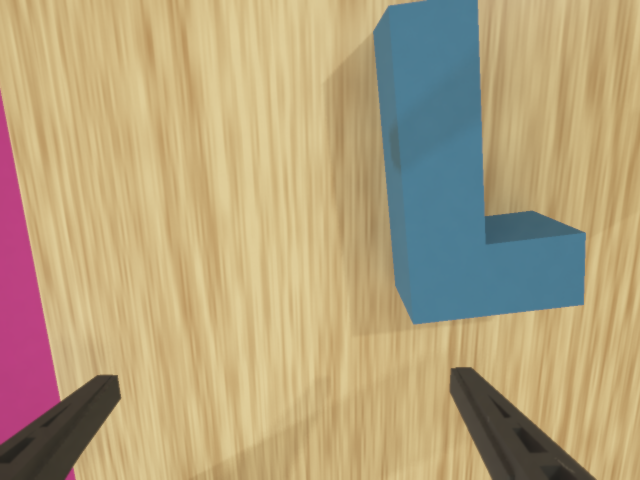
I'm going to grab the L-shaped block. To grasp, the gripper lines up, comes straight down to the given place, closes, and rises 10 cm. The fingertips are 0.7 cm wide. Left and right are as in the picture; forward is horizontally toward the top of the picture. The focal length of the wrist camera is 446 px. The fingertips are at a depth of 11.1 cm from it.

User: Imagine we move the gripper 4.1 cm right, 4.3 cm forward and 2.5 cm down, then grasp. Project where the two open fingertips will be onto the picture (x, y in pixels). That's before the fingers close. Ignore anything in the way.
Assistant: [287, 197] and [582, 190]

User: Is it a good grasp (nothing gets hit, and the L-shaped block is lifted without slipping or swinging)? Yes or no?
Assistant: No

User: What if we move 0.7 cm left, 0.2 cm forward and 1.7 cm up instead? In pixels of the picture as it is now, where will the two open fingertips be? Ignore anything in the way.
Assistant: [51, 426] and [440, 418]

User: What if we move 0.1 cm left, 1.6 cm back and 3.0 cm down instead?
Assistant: [162, 377] and [415, 372]
